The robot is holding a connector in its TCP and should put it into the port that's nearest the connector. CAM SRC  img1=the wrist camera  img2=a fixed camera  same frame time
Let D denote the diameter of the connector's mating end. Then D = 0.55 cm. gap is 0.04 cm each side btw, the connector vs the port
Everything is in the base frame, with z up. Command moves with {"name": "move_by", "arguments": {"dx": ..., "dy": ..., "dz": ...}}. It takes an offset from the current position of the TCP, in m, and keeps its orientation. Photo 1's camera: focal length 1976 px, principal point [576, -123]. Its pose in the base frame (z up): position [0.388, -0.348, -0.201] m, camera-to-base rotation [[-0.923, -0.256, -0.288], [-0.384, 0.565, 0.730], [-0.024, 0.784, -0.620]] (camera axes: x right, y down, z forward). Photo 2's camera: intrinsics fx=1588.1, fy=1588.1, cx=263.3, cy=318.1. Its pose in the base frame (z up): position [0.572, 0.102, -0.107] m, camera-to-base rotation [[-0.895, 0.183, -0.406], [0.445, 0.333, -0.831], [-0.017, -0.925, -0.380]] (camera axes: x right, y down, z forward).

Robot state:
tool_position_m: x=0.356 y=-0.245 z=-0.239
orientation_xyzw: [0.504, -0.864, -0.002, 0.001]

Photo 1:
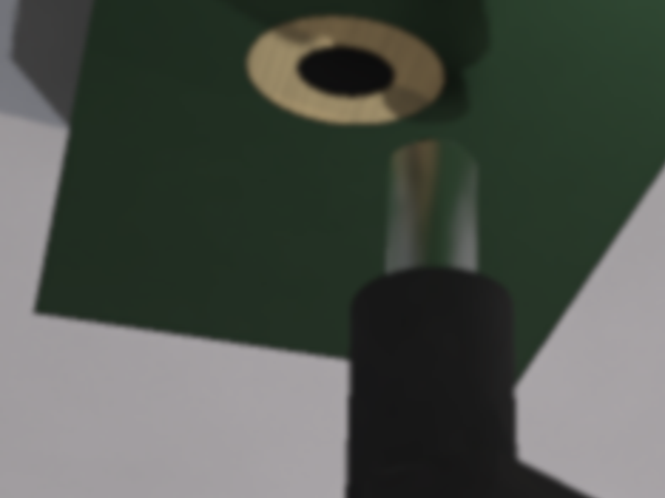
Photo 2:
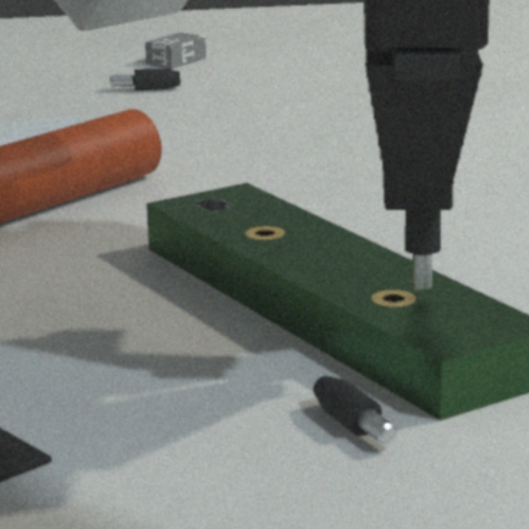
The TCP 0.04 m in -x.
{"name": "move_by", "arguments": {"dx": -0.040, "dy": 0.000, "dz": 0.000}}
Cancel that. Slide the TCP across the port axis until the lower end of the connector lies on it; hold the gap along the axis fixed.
{"name": "move_by", "arguments": {"dx": 0.007, "dy": -0.003, "dz": 0.000}}
